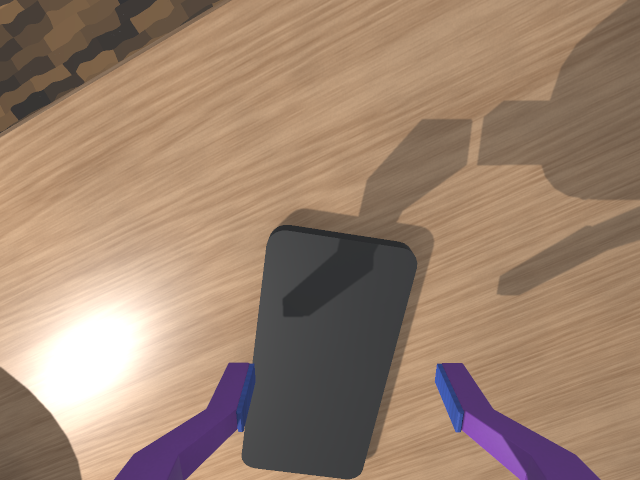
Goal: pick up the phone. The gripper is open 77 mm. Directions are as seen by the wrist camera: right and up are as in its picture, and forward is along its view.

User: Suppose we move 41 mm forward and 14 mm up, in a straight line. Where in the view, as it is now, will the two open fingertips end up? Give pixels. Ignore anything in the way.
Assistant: (268, 318) and (412, 318)

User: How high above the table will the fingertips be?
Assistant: -12 mm

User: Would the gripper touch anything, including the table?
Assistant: Yes
